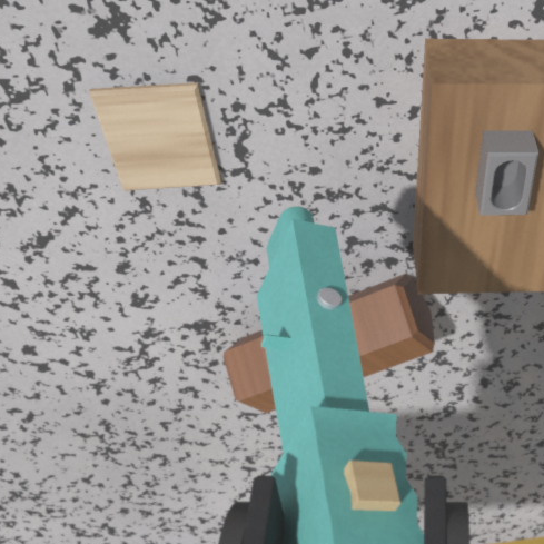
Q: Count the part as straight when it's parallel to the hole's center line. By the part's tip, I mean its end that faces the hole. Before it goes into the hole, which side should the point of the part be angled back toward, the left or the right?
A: It should be angled back toward the right.
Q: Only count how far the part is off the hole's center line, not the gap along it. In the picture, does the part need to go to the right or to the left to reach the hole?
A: It needs to go to the right.
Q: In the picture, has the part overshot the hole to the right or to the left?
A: It has overshot to the left.
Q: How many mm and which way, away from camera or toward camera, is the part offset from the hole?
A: 12.2 mm toward the camera.
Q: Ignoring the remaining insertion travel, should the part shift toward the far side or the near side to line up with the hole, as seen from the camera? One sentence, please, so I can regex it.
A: It should shift toward the far side.
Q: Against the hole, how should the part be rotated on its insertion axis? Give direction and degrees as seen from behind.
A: Anticlockwise 23°
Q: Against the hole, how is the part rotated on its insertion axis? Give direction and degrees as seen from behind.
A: Clockwise 23°
